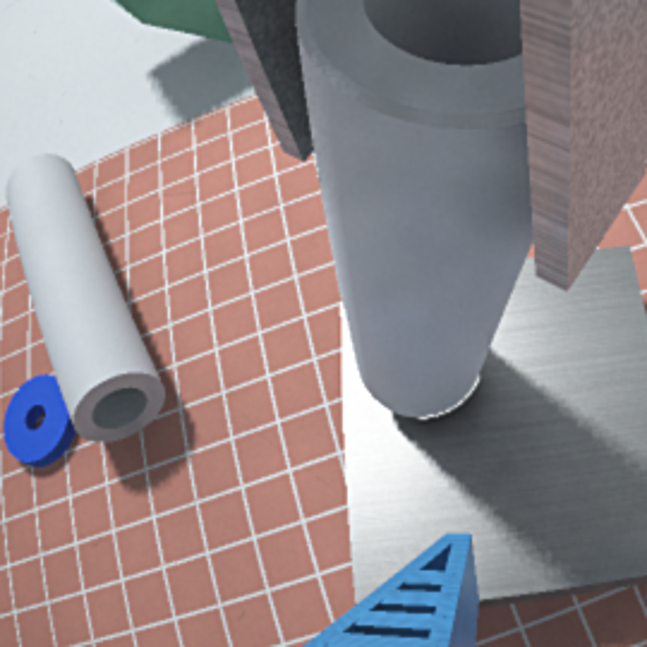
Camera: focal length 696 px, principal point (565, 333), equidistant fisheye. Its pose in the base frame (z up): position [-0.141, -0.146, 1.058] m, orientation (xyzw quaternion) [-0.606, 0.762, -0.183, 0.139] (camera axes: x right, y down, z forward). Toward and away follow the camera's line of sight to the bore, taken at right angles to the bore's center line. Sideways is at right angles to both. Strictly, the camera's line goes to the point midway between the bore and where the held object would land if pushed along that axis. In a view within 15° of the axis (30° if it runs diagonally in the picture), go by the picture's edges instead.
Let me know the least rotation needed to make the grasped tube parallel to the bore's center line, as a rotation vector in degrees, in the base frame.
[-10, 10, 0]
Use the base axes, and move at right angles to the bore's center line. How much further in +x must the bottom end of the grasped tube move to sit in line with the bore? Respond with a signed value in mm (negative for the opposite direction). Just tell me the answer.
2.6
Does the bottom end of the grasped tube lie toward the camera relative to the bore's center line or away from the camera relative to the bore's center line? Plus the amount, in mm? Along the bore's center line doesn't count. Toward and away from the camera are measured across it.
toward, 2.6 mm
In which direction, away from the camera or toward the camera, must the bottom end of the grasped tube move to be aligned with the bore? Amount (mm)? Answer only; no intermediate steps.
away, 2.6 mm
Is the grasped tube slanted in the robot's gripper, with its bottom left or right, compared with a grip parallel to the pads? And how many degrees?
left, 14 degrees
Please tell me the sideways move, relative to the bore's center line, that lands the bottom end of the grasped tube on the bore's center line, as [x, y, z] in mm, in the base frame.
[2.6, 0.1, 0.0]
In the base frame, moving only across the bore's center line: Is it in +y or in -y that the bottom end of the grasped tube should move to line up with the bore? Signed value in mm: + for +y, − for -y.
0.1
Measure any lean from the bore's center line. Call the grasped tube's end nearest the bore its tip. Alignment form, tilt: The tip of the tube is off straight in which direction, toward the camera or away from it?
The tip is off straight by 12° away from the camera.
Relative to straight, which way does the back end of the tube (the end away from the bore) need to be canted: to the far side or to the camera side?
Far side
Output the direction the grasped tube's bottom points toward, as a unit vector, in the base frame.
[0.17, 0.18, -0.97]
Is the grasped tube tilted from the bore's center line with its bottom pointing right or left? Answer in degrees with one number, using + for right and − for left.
-8
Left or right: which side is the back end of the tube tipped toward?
Right
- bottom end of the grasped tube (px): (418, 354)
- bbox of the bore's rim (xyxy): [364, 306, 483, 417]
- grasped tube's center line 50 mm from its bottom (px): (426, 260)
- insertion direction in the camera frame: [-0.01, 0.45, 0.89]
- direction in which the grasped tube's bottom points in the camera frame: [-0.22, 0.32, 0.92]
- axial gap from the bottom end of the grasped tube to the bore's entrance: 8.9 mm
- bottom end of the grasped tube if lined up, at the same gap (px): (416, 344)
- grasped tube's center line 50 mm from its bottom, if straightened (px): (364, 223)
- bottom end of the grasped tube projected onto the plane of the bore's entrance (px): (425, 370)
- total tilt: 14 degrees
